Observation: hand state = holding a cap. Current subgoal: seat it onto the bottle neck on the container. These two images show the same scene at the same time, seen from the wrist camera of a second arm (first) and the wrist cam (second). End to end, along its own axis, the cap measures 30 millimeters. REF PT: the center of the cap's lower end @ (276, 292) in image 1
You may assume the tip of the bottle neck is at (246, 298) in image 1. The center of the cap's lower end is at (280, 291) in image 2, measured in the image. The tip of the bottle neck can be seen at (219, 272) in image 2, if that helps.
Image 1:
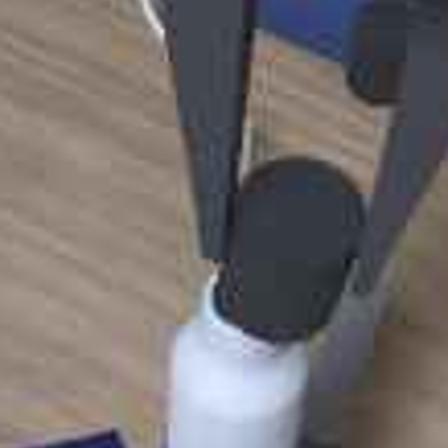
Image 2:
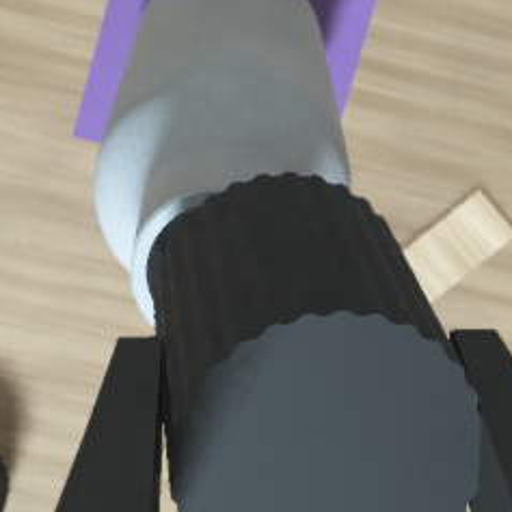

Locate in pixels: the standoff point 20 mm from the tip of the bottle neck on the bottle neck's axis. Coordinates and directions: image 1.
(252, 241)
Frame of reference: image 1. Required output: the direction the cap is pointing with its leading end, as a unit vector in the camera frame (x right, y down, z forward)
[-0.12, 0.45, 0.89]
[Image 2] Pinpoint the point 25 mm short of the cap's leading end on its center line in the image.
(320, 426)
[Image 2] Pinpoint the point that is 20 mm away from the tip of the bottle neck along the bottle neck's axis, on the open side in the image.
(215, 365)
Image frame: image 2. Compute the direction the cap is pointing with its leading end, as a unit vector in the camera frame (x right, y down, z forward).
[-0.14, -0.18, 0.97]
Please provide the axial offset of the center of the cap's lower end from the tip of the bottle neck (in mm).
5 mm
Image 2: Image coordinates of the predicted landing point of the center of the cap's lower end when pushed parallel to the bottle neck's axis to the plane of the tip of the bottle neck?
(279, 272)
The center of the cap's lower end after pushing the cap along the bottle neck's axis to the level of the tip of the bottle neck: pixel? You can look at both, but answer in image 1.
(275, 305)
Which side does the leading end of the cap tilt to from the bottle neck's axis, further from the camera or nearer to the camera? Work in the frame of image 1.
further
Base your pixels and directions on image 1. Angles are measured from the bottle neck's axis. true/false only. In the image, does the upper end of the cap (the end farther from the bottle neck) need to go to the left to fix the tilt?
true
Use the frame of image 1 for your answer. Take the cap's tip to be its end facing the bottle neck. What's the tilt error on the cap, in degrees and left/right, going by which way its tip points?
6° left
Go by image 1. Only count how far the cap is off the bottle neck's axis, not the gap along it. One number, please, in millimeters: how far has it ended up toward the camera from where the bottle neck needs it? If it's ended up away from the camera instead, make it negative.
+1 mm
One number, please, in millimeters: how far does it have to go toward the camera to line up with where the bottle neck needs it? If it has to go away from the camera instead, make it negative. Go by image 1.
-1 mm
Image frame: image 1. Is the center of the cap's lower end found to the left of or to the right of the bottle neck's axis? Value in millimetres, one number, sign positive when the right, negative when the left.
6
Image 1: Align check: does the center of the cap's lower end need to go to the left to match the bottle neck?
yes
